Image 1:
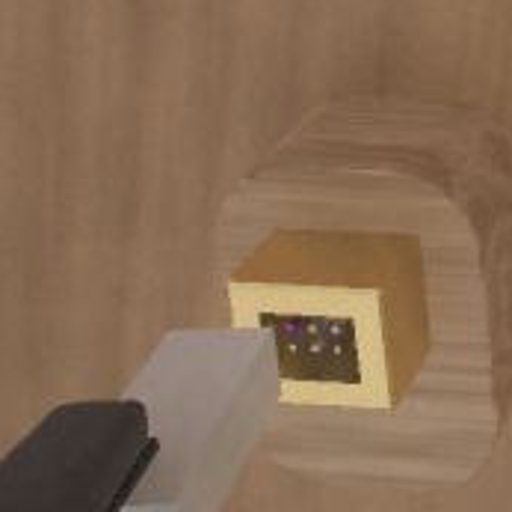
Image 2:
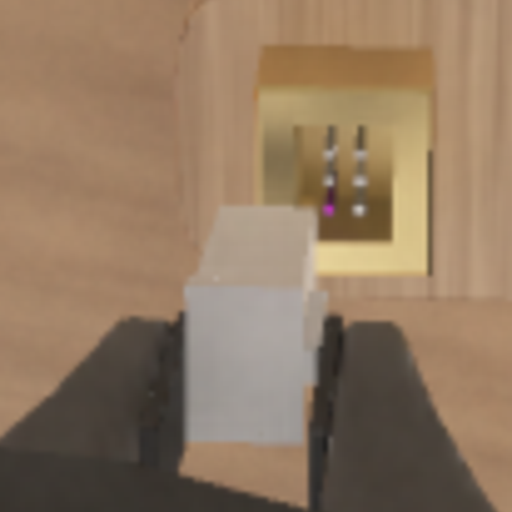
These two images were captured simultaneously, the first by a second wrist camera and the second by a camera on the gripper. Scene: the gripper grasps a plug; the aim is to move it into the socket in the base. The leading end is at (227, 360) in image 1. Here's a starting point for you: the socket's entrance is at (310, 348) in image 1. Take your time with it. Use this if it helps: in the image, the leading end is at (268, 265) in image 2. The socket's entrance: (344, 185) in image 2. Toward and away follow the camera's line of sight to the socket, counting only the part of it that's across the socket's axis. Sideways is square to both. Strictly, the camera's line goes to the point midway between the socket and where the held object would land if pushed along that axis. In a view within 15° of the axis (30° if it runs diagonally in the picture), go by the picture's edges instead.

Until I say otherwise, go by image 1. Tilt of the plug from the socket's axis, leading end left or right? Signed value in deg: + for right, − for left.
-6
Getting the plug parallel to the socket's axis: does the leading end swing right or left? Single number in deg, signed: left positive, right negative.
-6
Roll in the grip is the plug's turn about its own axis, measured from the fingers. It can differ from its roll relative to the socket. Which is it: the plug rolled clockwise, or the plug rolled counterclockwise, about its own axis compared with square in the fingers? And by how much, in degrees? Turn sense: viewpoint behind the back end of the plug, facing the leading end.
0 deg
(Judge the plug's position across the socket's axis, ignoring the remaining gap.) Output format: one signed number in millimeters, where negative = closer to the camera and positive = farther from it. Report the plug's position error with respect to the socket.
-2.7
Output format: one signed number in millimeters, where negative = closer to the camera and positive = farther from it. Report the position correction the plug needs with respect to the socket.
2.7
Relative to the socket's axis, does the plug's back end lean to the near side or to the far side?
Near side
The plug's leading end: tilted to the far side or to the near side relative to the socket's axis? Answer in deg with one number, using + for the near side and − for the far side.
-5
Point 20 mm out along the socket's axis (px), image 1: (199, 500)
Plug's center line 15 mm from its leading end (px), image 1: (152, 479)
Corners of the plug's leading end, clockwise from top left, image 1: (170, 328), (274, 324), (283, 391), (181, 395)
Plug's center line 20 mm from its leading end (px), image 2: (247, 354)
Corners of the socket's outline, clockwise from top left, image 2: (294, 125), (394, 126), (393, 243), (295, 242)
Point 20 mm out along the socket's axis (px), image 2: (337, 295)
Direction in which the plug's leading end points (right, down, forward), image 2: [0.03, -0.27, 0.96]
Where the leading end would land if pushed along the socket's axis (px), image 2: (275, 217)
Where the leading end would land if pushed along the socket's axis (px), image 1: (276, 299)
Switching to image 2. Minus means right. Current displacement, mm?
5.4 mm
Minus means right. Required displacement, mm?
-5.4 mm
